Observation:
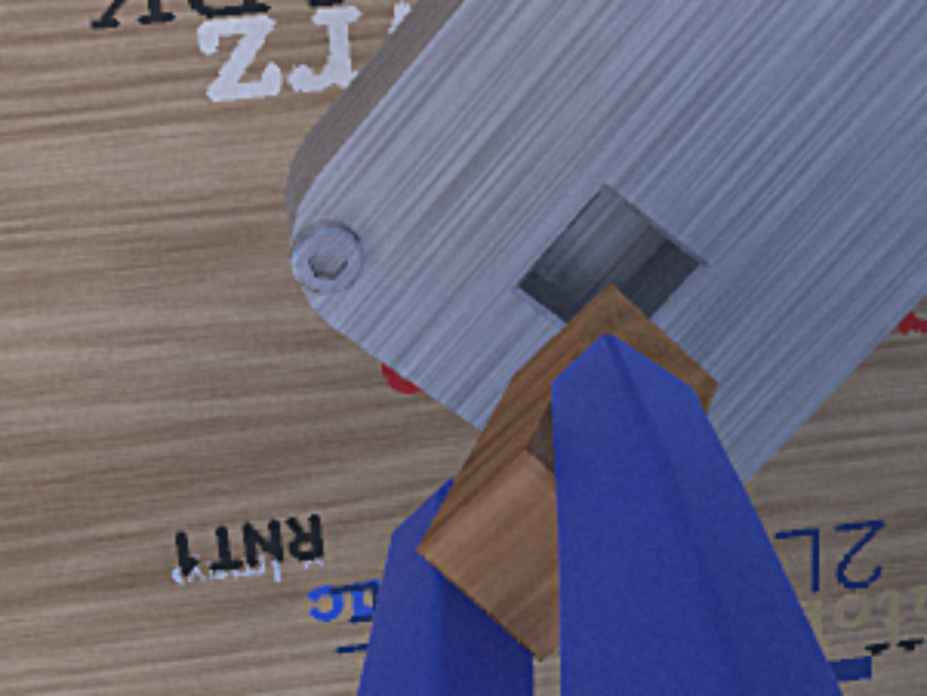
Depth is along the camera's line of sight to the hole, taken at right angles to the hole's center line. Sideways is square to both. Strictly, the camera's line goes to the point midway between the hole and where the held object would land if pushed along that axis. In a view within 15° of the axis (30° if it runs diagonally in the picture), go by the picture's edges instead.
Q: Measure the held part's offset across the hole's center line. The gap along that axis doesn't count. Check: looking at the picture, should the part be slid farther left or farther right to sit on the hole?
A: Farther right
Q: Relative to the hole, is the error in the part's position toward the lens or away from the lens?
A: Toward the lens
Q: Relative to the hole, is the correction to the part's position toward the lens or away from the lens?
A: Away from the lens
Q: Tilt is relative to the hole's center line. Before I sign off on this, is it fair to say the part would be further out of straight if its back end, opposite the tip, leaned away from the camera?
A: No
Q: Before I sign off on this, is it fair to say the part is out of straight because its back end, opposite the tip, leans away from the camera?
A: No
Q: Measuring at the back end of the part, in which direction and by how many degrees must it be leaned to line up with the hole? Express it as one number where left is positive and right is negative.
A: -20°
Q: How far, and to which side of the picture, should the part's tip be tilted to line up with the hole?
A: 20° to the left
